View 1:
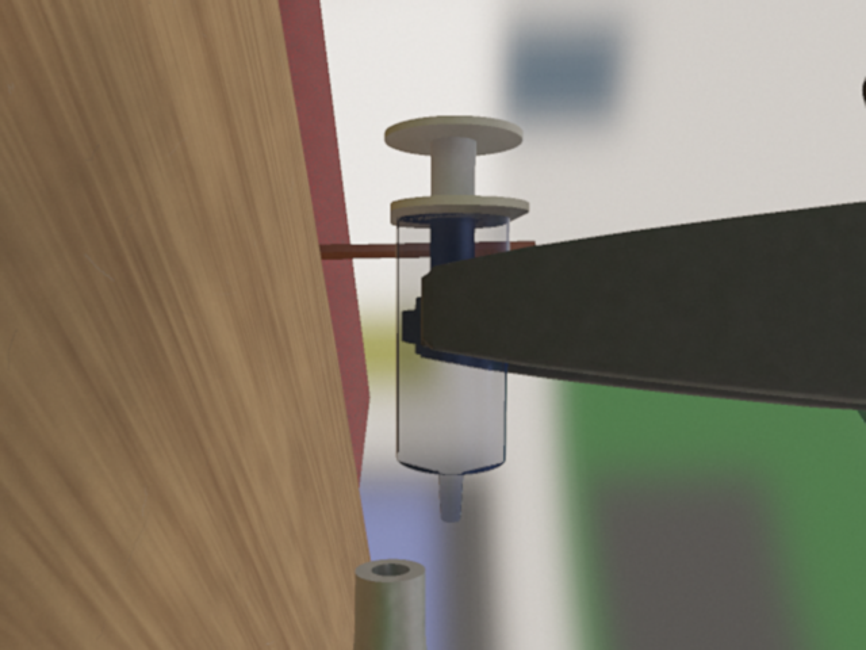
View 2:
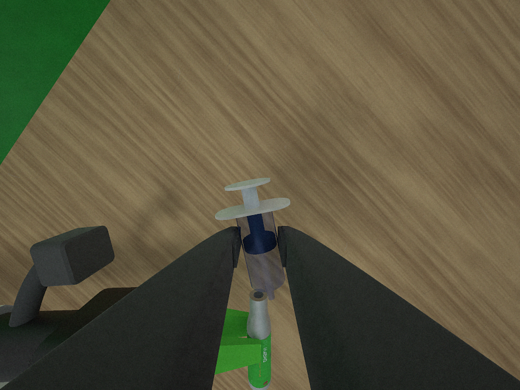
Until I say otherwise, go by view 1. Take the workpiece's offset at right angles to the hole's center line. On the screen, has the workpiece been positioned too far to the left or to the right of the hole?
It has been positioned too far to the right.
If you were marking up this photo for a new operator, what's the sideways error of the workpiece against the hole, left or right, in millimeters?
Right, 11.9 mm
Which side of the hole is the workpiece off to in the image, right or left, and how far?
Right, 11.9 mm
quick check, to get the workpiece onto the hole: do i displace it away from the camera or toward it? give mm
toward the camera, 9.4 mm
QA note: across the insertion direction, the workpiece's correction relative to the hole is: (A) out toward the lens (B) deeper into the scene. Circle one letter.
A
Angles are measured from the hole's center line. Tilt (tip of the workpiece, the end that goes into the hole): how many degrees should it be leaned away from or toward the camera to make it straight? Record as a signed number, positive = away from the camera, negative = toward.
-11°
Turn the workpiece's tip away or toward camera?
toward
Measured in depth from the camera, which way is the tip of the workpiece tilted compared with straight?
Away from the camera
